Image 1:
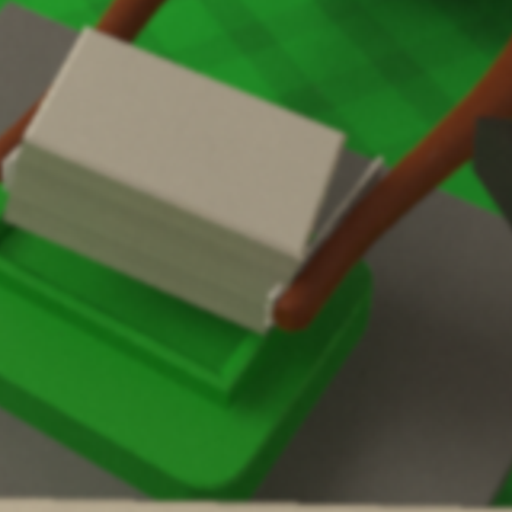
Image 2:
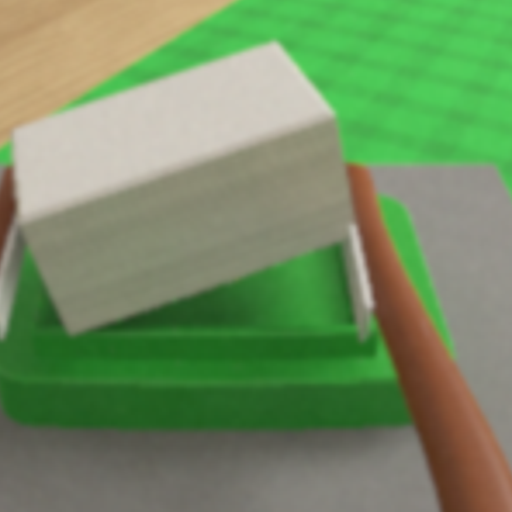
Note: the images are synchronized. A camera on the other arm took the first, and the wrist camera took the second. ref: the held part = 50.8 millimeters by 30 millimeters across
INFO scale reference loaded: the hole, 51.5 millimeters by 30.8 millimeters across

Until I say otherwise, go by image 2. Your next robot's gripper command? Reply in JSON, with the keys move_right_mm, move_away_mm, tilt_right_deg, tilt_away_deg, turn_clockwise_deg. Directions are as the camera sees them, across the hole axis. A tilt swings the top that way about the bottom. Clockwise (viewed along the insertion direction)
{"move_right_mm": 1.8, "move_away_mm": 1.8, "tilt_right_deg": 13, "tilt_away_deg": 3, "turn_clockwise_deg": 14}

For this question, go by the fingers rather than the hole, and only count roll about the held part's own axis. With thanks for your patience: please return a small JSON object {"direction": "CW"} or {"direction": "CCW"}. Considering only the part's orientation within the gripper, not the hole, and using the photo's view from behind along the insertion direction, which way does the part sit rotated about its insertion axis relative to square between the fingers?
{"direction": "CCW"}

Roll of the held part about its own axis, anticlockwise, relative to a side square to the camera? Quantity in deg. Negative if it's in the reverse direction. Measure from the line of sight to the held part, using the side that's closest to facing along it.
+2.6
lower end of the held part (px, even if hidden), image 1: (158, 218)
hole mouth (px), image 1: (145, 246)
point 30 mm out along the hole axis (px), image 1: (142, 135)
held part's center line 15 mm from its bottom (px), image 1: (176, 169)
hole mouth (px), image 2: (205, 265)
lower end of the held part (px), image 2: (195, 238)
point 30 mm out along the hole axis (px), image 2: (205, 121)
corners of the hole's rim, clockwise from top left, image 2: (78, 218), (333, 218), (354, 317), (56, 317)
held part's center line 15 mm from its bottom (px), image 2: (174, 171)
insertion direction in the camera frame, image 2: [0.00, 0.87, 0.49]
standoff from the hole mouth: 7.3 mm
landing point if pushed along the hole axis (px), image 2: (195, 271)
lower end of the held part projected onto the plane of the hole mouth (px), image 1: (158, 243)

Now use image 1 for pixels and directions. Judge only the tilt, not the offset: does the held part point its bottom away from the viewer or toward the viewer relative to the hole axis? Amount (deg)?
4.9° away

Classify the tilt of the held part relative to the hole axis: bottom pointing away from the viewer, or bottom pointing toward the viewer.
away
